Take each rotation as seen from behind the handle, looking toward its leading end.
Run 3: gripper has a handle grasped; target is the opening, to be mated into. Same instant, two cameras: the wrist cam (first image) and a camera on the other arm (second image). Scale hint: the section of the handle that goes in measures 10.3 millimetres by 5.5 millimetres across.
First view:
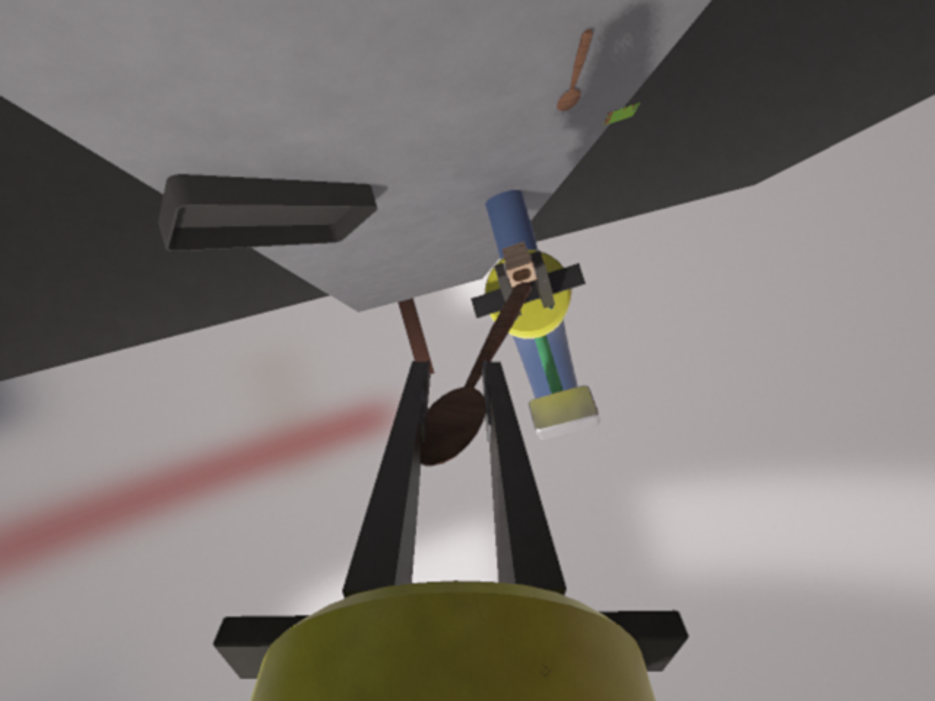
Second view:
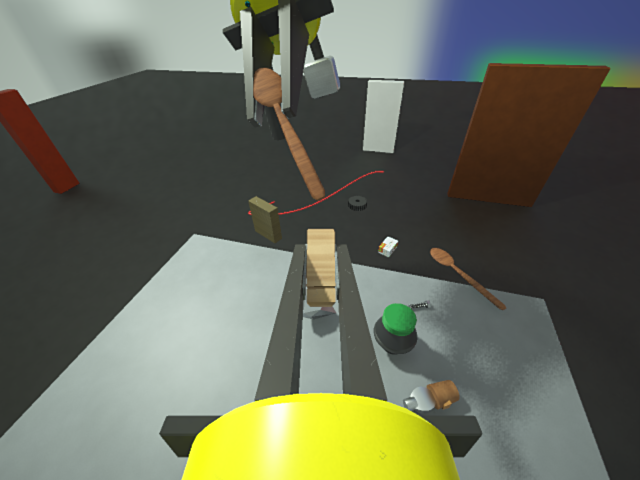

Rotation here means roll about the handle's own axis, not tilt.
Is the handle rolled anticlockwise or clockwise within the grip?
anticlockwise
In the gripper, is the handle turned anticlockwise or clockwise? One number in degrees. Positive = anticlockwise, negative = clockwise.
18
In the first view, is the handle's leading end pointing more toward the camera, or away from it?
away
